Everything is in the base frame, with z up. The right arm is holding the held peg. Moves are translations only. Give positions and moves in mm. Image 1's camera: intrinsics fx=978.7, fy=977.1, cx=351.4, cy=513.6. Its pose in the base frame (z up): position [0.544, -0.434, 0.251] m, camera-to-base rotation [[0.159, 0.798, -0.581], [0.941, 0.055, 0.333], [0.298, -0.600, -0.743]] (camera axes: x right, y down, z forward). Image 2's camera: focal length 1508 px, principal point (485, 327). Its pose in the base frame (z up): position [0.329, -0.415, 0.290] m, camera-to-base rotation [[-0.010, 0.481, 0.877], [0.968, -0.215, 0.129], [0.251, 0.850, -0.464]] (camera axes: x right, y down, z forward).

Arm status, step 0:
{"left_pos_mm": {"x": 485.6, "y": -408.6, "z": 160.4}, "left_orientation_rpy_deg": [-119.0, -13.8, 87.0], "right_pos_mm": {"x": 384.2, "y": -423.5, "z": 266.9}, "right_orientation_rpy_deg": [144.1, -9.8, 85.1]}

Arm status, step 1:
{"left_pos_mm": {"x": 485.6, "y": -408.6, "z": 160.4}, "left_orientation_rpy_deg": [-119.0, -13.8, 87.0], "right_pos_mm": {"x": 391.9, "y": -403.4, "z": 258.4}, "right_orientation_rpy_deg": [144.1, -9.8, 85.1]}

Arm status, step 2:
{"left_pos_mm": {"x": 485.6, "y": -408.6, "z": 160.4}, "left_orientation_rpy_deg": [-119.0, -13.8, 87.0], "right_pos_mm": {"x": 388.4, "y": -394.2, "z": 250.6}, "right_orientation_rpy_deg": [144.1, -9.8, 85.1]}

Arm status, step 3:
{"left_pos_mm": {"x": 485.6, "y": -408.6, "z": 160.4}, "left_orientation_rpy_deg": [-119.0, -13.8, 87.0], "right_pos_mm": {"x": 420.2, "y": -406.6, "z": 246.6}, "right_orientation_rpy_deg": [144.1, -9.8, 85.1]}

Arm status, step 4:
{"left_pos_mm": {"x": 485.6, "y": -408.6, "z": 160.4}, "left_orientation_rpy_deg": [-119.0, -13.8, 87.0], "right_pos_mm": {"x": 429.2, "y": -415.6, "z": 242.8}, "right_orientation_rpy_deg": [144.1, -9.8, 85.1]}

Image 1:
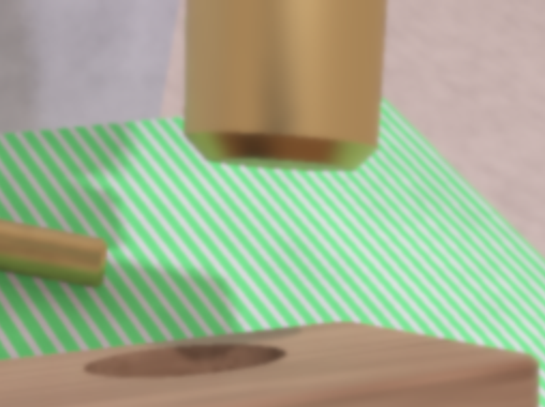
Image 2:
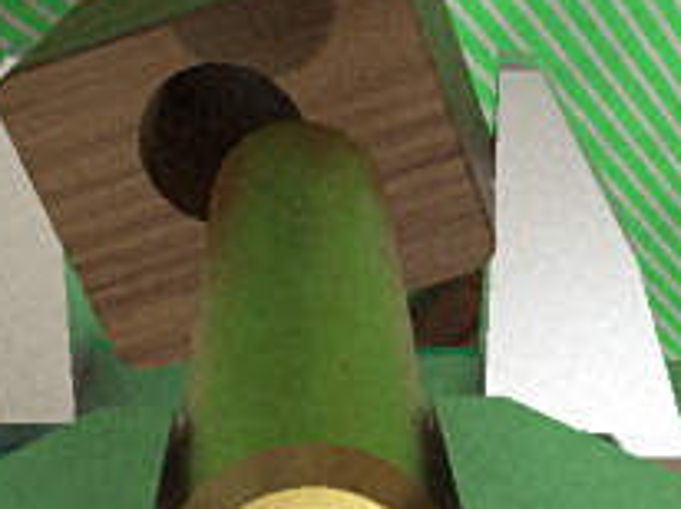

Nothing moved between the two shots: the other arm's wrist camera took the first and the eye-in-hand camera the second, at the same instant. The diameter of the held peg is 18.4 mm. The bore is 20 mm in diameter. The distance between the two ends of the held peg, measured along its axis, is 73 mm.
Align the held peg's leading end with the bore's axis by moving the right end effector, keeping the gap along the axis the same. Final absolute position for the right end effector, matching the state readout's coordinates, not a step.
{"x": 429.4, "y": -426.0, "z": 240.2}
